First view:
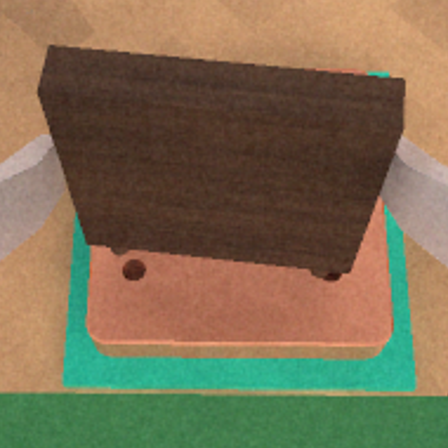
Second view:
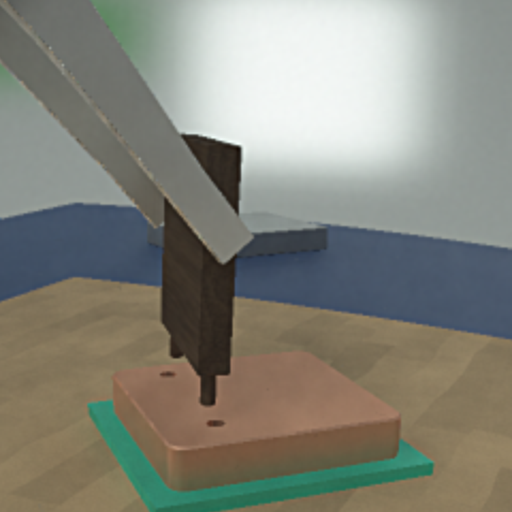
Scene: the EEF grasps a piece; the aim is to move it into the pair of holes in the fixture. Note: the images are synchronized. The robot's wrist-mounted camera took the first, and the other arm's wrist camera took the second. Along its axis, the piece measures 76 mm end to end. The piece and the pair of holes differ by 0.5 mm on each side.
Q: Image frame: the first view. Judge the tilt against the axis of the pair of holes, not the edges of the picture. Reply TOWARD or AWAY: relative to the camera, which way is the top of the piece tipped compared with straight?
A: AWAY
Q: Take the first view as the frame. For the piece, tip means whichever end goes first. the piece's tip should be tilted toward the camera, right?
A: no
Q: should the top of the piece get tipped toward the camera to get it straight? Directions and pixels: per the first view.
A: yes
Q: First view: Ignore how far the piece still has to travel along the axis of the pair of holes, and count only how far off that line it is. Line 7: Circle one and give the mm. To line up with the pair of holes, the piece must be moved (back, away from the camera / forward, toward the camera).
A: Forward, toward the camera, 1.2 mm
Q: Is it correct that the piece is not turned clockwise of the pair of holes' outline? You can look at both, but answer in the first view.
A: No
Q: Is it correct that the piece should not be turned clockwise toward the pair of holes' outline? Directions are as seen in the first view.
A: Yes
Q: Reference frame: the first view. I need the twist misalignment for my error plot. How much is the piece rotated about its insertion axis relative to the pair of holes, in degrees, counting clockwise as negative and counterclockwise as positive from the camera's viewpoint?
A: -6.4°
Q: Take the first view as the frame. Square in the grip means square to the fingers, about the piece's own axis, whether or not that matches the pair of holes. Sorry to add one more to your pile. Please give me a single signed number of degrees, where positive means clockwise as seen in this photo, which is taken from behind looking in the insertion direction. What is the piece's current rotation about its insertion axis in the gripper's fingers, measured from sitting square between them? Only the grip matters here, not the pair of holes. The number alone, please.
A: 6.4
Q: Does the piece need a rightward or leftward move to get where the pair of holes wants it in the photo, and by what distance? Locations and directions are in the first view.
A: Rightward, 3.2 mm
